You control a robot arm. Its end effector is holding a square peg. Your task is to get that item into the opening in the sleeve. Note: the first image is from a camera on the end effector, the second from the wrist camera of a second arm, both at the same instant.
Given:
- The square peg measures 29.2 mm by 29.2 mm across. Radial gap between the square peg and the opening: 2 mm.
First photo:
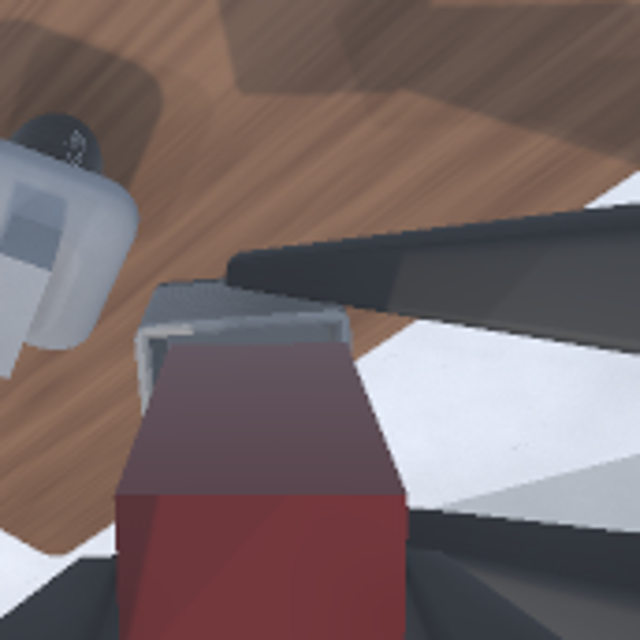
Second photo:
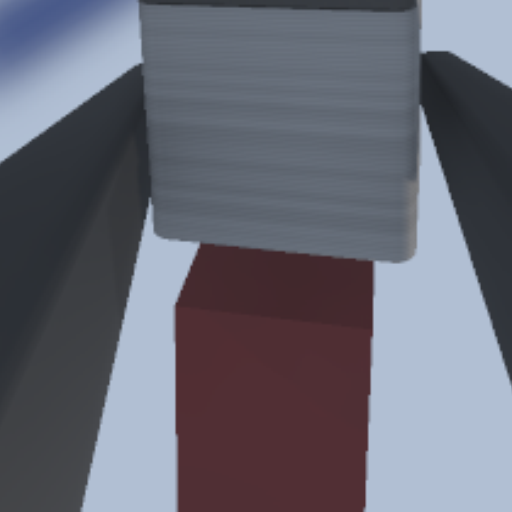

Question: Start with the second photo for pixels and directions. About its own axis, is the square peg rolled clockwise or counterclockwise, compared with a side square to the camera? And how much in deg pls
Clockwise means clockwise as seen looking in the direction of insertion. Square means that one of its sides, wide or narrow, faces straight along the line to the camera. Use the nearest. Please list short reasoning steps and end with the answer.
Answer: Across its tip, its midline runs from (198, 246) to (374, 265)
Square to the camera, that would run from (196, 253) to (373, 259)
So it's rolled about 7° counterclockwise
Answer: Counterclockwise, 7°
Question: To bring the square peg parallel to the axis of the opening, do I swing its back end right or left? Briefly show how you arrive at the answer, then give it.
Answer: Tip at (284, 256)
30 mm back along its center line: (282, 413)
If it were straight, that would be at (290, 414)
The difference has a component of 8.0 px left
At about 5.82 px/mm, that's 8.0 / 5.82 = 1.4 mm
Its back end leans asin(1.4 / 30) = 3° that way, so its tip points right
Answer: Right
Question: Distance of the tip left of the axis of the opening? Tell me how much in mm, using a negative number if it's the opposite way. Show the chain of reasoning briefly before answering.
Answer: Tip at (284, 256), opening at (300, 183)
Gap along the axis ≈ 12.2 mm
Pushed straight in, it lands at (282, 187)
Its miss has a component of 17.8 px left
Scale that way ≈ 6.16 px/mm
Offset = 17.8 / 6.16 = 2.9 mm
Answer: 2.9
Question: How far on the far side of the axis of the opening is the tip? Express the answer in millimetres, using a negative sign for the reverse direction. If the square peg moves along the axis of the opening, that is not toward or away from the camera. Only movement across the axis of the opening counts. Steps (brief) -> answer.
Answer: The second photo: tip at (284, 256), opening at (300, 183)
The first photo: tip at (258, 428), opening at (248, 421)
Let g be the gap along the axis, d the offset away from the second photo's camera, and s the offset to the right in the second photo
s ≈ -2.9 mm
In the second photo it looks 11.3 mm out along the axis: 0.87 g - 0.49 d - 0.01 s = 11.3
In the first photo it looks 1.7 mm across the axis (right is positive): -0.99 d - 0.13 s = 1.7
Solving: g = 12.2 mm, d = -1.3 mm
Answer: -1.3
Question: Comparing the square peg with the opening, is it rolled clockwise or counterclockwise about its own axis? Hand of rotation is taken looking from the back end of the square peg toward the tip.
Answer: Clockwise
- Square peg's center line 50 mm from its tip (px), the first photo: (260, 537)
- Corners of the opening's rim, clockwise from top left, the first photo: (148, 338), (336, 324), (346, 501), (165, 513)
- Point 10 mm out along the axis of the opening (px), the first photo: (248, 439)
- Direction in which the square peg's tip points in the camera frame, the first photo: [0.04, -0.21, 0.98]
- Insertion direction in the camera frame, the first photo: [0.04, -0.25, 0.97]
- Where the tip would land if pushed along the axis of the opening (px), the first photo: (258, 407)
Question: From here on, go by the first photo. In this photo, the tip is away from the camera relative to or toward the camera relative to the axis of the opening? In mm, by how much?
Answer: Toward, 2.7 mm
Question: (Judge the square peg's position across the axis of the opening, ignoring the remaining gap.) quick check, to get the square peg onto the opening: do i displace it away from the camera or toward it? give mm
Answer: away from the camera, 2.7 mm
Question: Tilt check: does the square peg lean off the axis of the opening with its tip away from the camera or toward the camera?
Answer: Away
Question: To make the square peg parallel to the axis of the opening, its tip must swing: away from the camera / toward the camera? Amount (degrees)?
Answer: Toward, 3°
